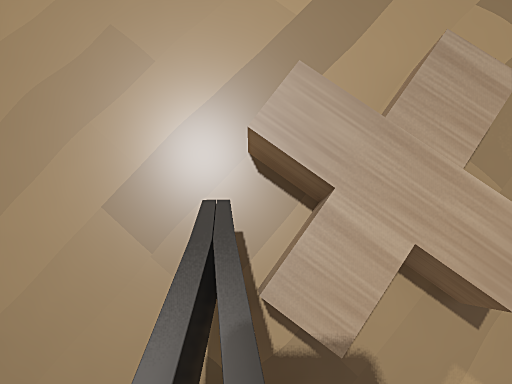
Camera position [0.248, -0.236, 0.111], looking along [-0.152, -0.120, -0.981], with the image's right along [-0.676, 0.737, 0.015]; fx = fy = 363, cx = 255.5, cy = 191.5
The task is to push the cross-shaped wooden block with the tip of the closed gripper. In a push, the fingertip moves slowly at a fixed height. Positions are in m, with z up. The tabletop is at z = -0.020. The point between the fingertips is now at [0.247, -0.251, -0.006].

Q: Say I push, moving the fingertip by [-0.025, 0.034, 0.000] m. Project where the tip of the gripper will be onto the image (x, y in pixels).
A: [349, 241]

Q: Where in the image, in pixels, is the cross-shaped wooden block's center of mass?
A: [383, 187]

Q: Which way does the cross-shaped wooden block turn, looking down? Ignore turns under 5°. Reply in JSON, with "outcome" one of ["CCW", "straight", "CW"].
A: {"outcome": "CCW"}
